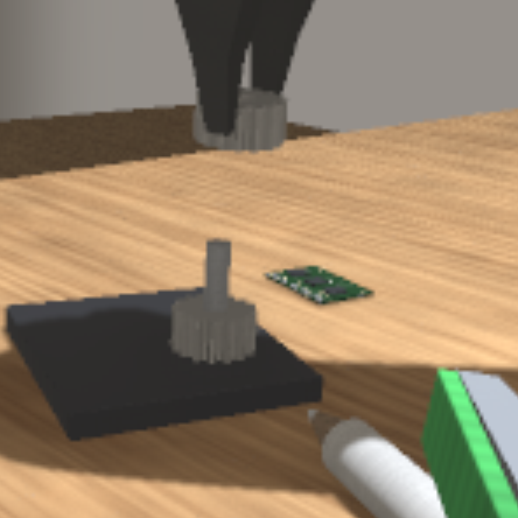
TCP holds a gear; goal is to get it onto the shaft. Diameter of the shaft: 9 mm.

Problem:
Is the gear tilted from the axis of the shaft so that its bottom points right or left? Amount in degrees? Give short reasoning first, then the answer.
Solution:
Bottom at (238, 140)
10 mm back along its center line: (240, 111)
If it were straight, that would be at (240, 110)
The difference has a component of 0.3 px right
At about 2.96 px/mm, that's 0.3 / 2.96 = 0.1 mm
Its back end leans asin(0.1 / 10) = 1° that way, so its bottom points left
=> left, 1°
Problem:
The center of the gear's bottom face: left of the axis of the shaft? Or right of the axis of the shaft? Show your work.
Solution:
Bottom at (238, 140), shaft at (219, 242)
Gap along the axis ≈ 38.0 mm
Pushed straight on, it lands at (232, 246)
Its miss has a component of 13.4 px right
Scale that way ≈ 2.84 px/mm
Offset = 13.4 / 2.84 = 4.7 mm
=> right
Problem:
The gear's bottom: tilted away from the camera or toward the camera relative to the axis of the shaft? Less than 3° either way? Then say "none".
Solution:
away
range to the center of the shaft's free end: 33.4 cm
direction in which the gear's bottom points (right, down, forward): [-0.07, 0.94, 0.32]
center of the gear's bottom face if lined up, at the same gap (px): (225, 137)
